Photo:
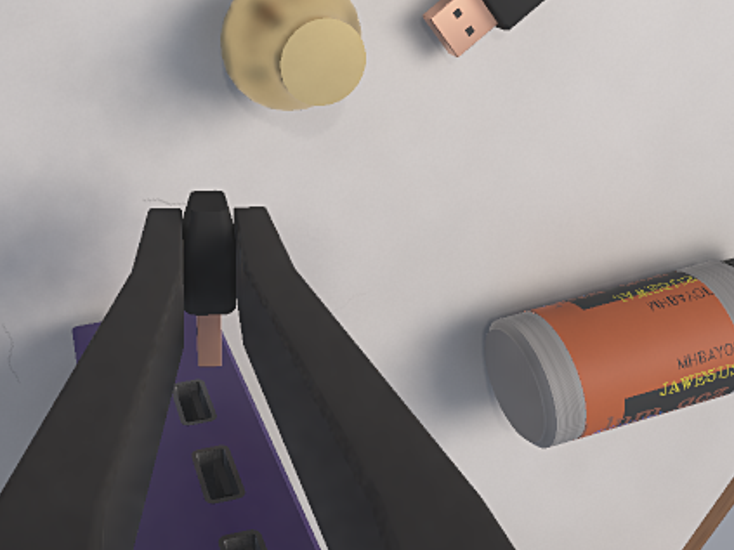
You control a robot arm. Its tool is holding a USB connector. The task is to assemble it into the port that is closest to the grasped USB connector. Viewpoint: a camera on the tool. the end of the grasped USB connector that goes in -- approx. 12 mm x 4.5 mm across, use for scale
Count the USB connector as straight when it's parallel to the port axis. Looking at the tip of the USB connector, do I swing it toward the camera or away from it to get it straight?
Away

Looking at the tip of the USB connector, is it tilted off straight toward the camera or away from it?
Toward

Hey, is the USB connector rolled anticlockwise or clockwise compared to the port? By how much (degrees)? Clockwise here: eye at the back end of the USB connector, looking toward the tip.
10° clockwise

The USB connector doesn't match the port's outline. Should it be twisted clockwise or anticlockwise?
anticlockwise

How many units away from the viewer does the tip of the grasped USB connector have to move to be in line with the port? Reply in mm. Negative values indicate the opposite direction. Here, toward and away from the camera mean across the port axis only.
-4

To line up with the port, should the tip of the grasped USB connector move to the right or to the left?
Left

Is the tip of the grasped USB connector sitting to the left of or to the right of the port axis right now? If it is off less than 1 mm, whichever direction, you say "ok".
Right

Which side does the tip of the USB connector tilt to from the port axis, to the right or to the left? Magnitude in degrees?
5° left

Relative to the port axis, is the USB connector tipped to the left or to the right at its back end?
Right
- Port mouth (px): (192, 401)
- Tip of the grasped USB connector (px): (208, 351)
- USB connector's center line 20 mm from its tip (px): (208, 258)
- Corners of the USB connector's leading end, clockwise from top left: (196, 337), (218, 336), (221, 367), (198, 367)
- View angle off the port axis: 55°
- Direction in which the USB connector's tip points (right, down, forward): [0.01, 0.96, 0.28]
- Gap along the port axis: 9 mm
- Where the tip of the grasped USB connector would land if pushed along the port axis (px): (212, 388)
